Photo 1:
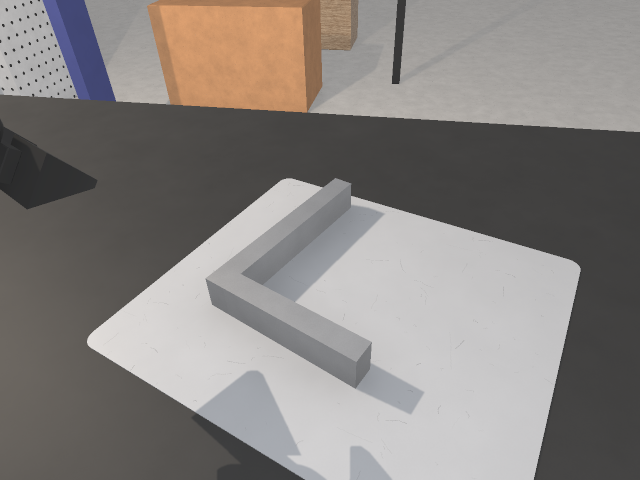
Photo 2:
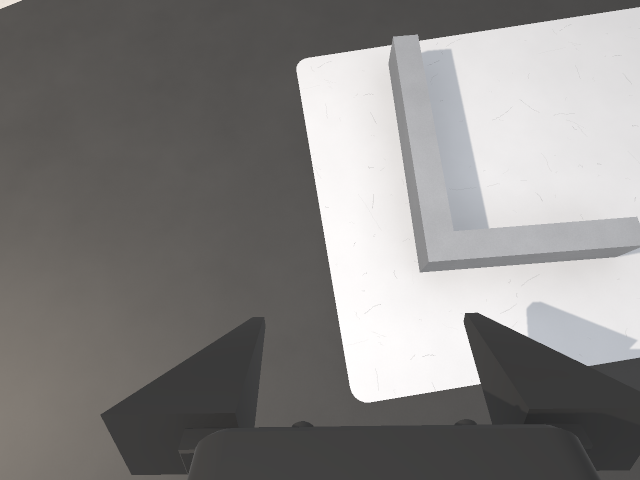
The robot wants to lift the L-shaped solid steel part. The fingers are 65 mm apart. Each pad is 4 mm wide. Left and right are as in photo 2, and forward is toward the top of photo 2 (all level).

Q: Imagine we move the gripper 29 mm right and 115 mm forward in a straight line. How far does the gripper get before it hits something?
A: All the way
